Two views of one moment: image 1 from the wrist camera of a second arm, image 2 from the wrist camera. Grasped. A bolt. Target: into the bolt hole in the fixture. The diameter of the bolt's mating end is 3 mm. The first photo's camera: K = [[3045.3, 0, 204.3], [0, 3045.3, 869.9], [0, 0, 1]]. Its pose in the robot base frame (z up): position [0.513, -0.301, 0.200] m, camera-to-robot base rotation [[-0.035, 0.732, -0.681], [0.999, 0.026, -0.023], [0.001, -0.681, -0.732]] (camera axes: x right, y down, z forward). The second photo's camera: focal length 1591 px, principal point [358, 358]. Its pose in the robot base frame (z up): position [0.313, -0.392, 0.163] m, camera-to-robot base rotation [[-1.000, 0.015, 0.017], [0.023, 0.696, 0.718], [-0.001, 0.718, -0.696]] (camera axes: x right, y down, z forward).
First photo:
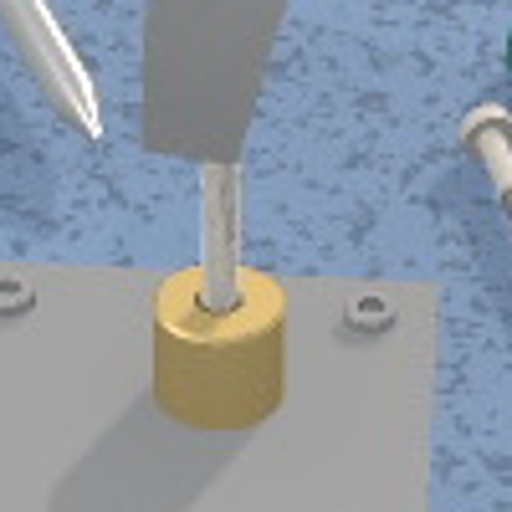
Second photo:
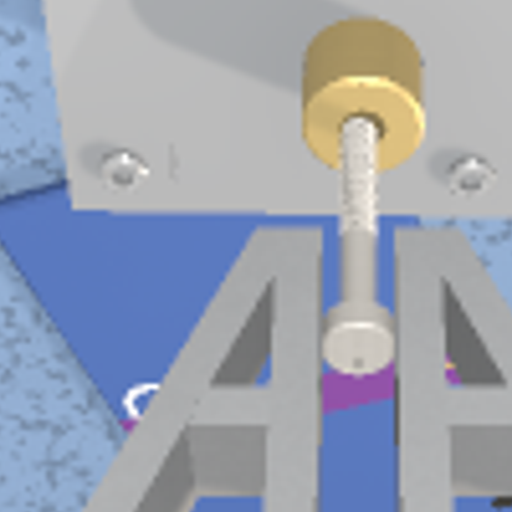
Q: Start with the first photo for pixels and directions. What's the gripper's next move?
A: It's lined up and straight, so push it straight in.
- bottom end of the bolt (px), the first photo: [218, 300]
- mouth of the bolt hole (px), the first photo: [219, 299]
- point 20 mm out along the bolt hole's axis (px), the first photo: [220, 81]
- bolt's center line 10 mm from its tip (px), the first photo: [219, 194]
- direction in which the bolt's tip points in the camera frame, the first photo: [0.00, 0.68, 0.73]
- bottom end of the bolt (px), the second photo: [358, 130]
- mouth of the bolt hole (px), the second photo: [362, 129]
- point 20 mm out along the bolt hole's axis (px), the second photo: [362, 288]
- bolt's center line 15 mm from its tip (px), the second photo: [358, 246]
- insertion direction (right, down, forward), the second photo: [0.00, -0.72, 0.70]
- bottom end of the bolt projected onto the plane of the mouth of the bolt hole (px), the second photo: [358, 129]
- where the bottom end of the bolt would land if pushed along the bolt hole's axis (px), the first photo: [218, 302]
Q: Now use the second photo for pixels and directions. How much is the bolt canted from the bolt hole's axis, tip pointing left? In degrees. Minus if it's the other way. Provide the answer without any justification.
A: 0
